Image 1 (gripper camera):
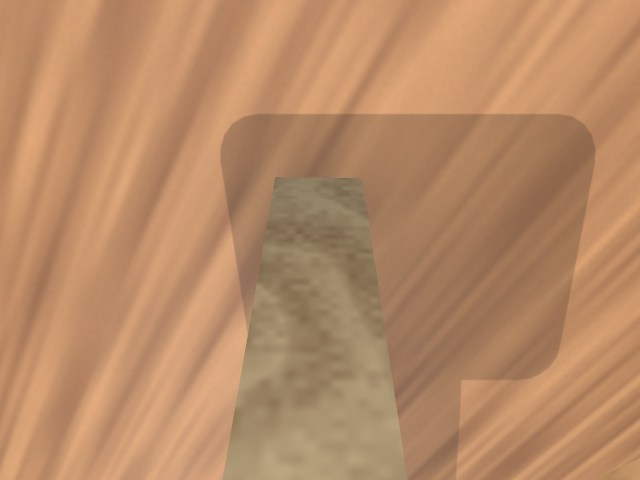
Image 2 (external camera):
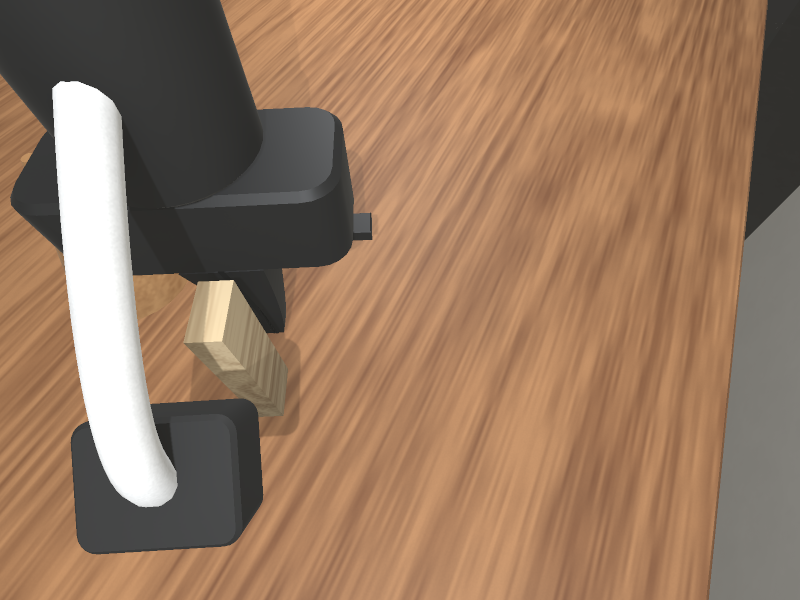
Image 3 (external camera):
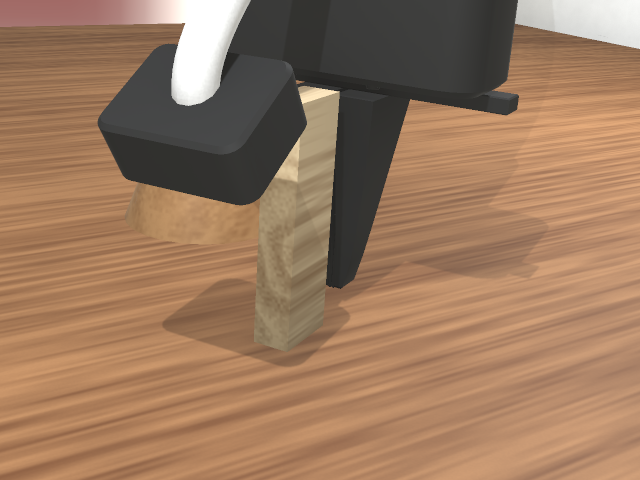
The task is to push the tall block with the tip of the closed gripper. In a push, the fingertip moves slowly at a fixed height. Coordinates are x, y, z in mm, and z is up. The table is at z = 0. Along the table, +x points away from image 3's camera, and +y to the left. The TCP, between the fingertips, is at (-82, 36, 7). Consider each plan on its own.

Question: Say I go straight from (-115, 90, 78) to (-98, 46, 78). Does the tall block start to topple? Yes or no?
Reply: Yes

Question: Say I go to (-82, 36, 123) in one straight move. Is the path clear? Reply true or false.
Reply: true

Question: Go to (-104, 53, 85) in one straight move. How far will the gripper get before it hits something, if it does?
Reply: About 43 mm

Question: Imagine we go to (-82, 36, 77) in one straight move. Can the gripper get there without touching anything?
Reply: Yes.

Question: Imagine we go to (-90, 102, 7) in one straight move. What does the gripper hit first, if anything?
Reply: The tall block

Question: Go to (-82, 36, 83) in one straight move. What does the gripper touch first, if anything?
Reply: Nothing
